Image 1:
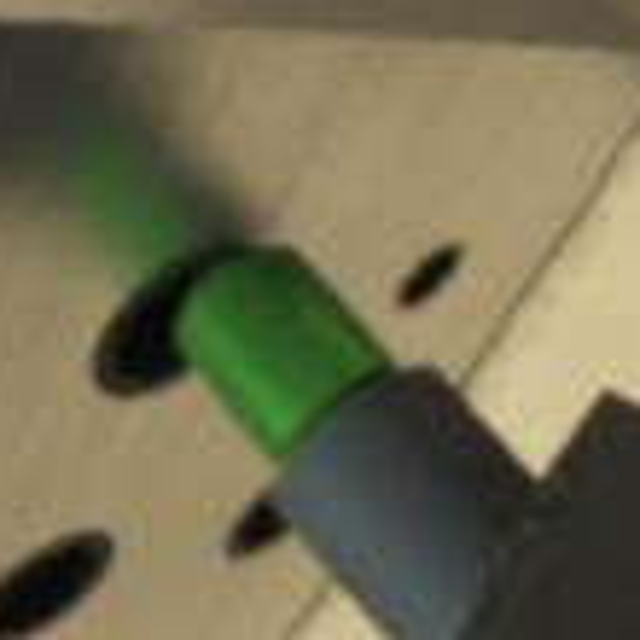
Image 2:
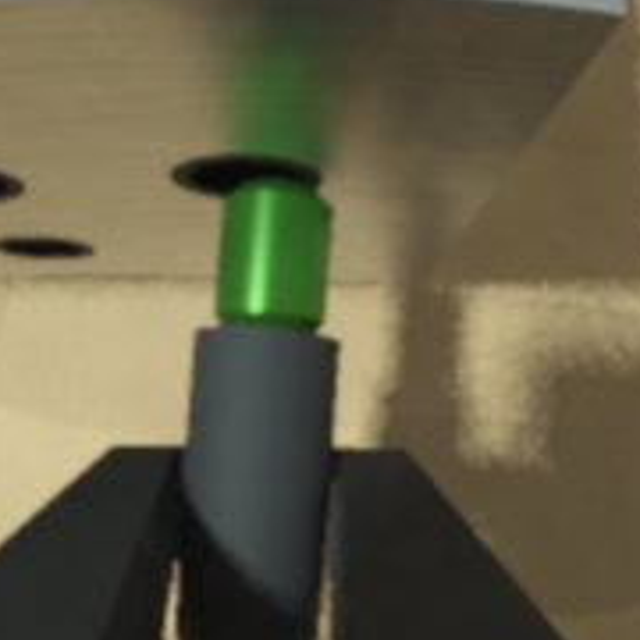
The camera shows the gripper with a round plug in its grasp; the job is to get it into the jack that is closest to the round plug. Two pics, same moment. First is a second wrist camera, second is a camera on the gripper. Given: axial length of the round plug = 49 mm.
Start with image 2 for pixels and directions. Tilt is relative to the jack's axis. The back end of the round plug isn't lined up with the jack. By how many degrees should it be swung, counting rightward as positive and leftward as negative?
+3°
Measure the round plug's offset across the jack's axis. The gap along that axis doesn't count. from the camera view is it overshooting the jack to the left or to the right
to the right
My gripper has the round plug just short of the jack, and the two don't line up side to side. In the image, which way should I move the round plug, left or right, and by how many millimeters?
Left, 3.2 mm
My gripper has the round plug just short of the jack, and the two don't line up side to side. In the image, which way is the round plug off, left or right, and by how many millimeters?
Right, 3.2 mm
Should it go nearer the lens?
Yes
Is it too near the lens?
No
